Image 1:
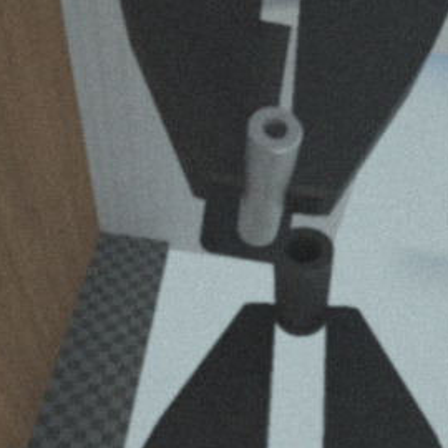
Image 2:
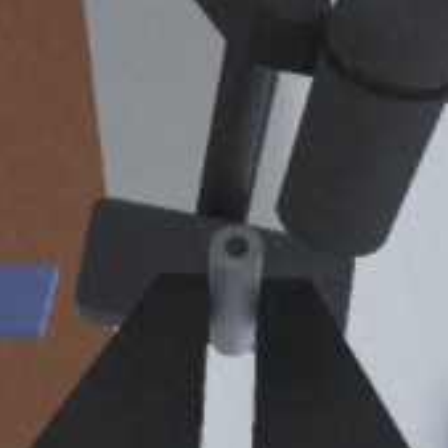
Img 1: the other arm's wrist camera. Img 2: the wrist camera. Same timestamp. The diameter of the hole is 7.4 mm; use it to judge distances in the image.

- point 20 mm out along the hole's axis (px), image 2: (288, 341)
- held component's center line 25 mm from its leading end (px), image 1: (275, 128)
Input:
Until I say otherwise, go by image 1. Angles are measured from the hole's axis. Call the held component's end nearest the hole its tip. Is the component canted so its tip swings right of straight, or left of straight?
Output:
Left
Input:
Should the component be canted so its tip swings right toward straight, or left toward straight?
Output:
Right
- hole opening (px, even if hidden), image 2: (332, 217)
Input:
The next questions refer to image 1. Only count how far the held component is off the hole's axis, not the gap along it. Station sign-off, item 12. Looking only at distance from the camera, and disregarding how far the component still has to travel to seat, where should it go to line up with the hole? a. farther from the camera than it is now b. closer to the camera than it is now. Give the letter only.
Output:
a
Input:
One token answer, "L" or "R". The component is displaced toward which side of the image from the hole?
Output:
L
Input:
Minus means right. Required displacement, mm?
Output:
-8.4 mm
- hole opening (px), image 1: (303, 248)
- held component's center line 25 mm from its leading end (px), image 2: (232, 337)
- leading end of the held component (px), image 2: (236, 247)
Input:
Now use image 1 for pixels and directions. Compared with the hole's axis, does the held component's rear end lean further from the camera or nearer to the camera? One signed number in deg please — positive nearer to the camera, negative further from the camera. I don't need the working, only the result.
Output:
+17
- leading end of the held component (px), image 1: (257, 228)
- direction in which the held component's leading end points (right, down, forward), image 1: [-0.16, 0.29, 0.94]
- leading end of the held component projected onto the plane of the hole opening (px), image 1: (260, 278)
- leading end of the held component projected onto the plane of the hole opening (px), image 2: (259, 160)
